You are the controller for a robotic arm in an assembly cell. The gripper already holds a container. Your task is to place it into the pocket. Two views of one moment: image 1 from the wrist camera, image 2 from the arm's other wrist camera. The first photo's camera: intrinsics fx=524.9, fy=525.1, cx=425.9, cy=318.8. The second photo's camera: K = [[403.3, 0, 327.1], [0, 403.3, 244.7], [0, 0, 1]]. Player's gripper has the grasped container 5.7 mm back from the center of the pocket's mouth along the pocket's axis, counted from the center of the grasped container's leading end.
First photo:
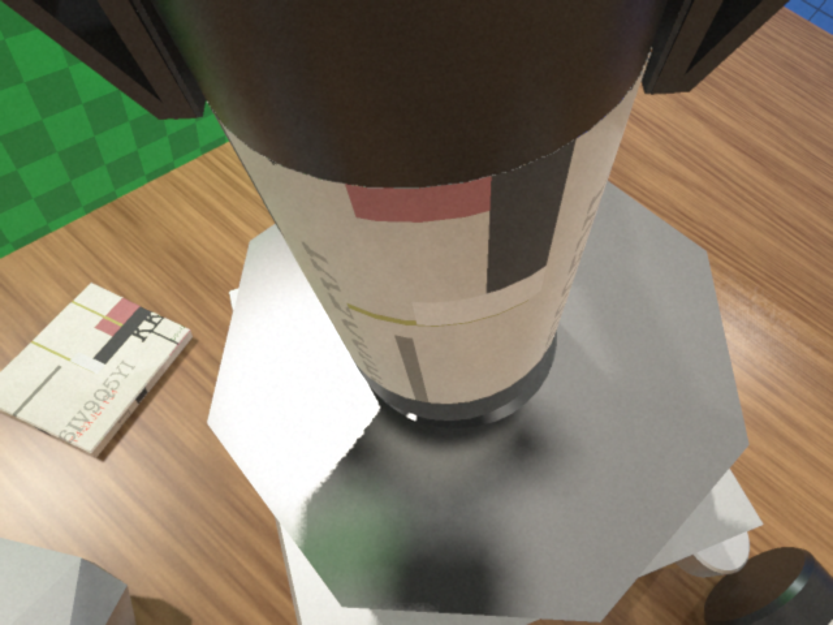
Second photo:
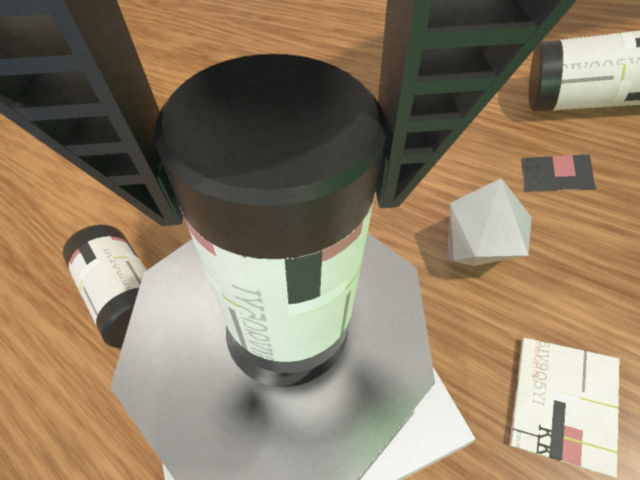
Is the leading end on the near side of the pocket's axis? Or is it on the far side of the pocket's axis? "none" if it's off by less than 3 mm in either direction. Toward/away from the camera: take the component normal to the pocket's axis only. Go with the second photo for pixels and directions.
none
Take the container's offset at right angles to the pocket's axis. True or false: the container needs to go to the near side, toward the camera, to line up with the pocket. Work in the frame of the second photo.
True
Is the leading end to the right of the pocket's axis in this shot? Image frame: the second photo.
Yes
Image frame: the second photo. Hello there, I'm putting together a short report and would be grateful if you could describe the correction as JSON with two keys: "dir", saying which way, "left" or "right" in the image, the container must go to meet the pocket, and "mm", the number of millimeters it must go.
{"dir": "left", "mm": 1.8}
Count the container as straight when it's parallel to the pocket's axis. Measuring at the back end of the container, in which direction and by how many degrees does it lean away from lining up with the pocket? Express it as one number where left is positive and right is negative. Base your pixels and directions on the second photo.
-3°
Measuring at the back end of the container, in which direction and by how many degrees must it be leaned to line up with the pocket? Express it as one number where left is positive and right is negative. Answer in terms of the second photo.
+3°
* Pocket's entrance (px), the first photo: (454, 328)
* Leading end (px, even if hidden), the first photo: (448, 323)
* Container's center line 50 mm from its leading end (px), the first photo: (435, 180)
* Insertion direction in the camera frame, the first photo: [0.03, 0.44, 0.90]
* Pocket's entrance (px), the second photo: (287, 324)
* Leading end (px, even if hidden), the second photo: (289, 315)
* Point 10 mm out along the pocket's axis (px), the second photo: (285, 313)
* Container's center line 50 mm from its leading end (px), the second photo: (283, 241)
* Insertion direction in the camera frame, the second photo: [0.01, 0.58, 0.82]
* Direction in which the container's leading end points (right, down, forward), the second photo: [-0.04, 0.58, 0.81]
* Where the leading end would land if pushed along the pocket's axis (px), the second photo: (291, 321)
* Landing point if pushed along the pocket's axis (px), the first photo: (448, 333)
